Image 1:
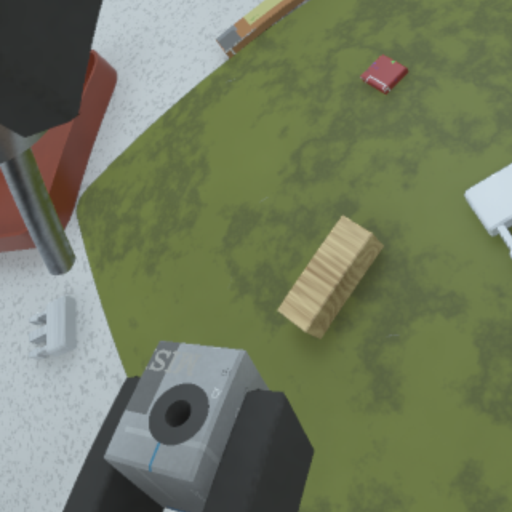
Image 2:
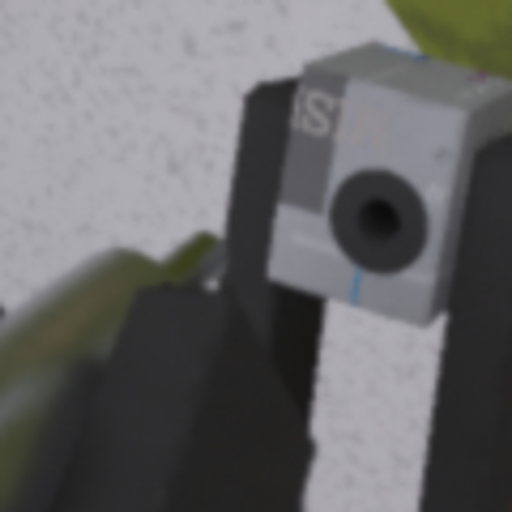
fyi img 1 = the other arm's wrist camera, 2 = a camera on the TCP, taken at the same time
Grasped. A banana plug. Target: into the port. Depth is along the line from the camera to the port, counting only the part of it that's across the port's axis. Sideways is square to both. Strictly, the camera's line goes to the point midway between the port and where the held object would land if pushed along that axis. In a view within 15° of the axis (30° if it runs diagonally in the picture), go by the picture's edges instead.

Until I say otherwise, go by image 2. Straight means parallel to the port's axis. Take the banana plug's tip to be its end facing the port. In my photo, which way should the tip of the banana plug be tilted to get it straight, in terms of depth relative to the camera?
Toward the camera
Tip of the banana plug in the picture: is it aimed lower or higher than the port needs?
higher
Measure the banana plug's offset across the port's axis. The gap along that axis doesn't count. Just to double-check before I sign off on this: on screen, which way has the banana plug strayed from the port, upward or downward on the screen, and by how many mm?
Upward, 5.4 mm
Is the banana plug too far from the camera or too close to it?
Too far from the camera, by 2.1 mm.
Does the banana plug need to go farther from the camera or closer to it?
Closer to the camera, by 2.1 mm.
